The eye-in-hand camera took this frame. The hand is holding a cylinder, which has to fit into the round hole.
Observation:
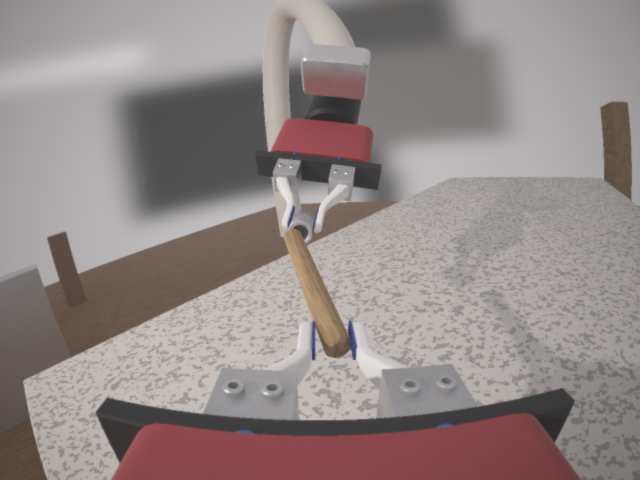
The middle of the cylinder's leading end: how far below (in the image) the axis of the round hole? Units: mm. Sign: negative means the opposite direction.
-5.1

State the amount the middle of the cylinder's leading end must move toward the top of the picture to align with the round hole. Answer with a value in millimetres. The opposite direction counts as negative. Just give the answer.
-5.1

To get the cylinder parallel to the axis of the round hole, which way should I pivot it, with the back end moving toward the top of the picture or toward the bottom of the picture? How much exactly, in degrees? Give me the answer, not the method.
13.3 deg up

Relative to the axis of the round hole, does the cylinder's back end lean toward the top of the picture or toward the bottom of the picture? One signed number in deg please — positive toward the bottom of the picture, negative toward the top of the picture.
13.3

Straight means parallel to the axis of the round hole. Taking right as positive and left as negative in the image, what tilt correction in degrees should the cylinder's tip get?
13.7°

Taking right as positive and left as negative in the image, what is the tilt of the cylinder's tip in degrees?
-13.7°
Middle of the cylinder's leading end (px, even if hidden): (292, 235)
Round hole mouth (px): (299, 233)
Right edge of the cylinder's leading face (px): (298, 235)
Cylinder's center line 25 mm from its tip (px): (302, 259)
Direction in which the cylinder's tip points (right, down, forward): [-0.24, -0.44, 0.86]

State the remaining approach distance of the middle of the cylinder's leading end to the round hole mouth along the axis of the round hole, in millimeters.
Hard to tell from nearly end-on: probably 27 to 48 mm. A look from the side would help.
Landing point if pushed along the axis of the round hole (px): (295, 225)
